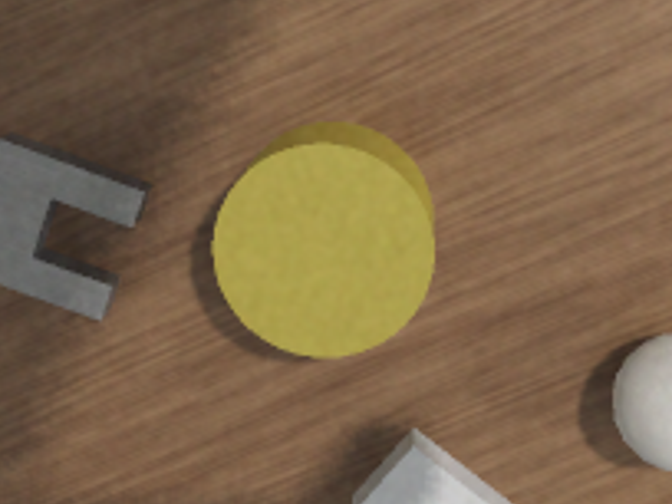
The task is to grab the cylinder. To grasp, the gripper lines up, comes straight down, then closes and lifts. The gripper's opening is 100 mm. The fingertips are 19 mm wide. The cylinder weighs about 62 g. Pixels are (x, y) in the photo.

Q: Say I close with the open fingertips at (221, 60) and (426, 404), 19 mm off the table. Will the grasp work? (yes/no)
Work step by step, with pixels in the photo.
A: Way in: clear.
The fingers overlap it by 13 mm from their tips.
Width at the pads: 51 mm
Once gripped, the pads press on it head-on.
Weight: about 62 g
Center of mass: (329, 235), 1 mm horizontally from the middle of where it's gripped
The pads can hold that.
Answer: yes
